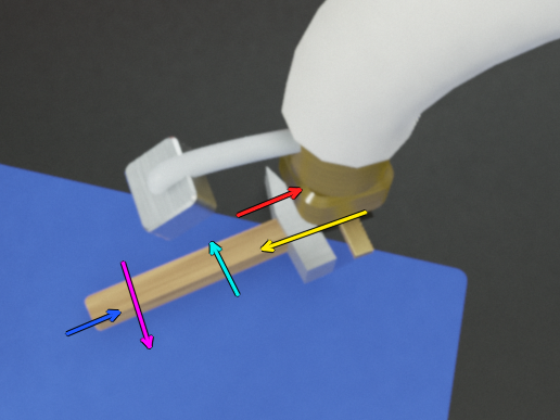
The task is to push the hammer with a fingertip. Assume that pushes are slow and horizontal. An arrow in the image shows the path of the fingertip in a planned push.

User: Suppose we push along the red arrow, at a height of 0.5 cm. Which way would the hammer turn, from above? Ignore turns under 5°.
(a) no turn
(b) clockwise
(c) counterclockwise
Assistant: b
